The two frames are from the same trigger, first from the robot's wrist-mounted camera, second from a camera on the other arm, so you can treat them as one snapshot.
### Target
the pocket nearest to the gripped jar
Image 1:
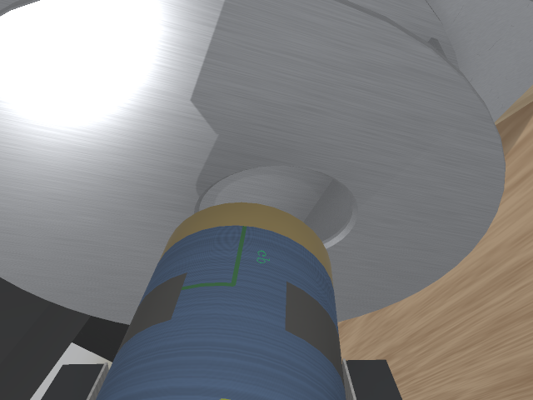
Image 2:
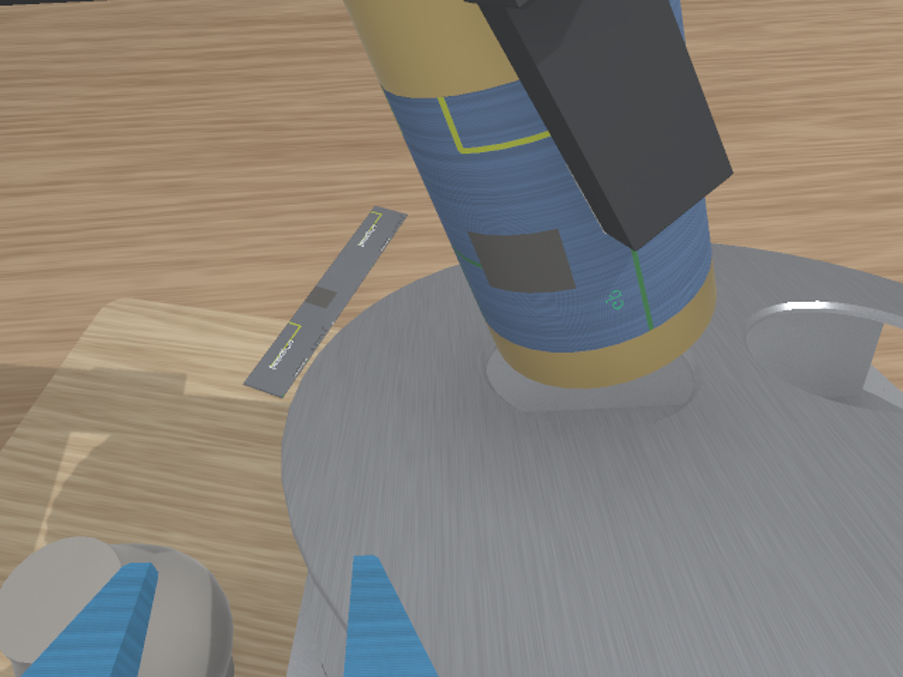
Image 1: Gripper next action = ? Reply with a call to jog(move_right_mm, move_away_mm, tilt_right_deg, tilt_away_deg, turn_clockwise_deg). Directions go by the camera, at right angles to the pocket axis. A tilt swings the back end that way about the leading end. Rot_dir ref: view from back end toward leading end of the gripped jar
jog(11.9, 4.7, 5, 21, 0)
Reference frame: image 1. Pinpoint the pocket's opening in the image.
[275, 220]
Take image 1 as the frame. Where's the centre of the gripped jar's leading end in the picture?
[247, 270]
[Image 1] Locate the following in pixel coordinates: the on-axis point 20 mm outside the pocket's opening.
[277, 261]
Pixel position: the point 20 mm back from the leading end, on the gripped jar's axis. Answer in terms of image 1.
[241, 308]
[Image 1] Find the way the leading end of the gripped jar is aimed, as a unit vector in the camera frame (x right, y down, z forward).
[0.07, -0.52, 0.85]
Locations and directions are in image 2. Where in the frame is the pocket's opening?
[588, 362]
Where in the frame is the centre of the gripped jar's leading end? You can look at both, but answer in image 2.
[600, 309]
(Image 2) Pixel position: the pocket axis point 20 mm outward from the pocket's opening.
[592, 308]
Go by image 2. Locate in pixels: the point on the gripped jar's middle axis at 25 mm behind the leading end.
[581, 241]
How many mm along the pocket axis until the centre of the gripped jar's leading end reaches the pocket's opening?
26.3 mm
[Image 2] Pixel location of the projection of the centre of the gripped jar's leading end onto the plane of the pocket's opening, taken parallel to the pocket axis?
[594, 383]
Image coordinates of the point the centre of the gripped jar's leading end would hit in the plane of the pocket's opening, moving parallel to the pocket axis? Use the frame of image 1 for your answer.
[248, 214]
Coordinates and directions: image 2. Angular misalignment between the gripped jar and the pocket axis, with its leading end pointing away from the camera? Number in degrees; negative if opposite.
16
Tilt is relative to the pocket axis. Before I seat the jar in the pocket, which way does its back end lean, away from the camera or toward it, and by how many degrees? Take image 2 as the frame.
Toward the camera, by 16 degrees.
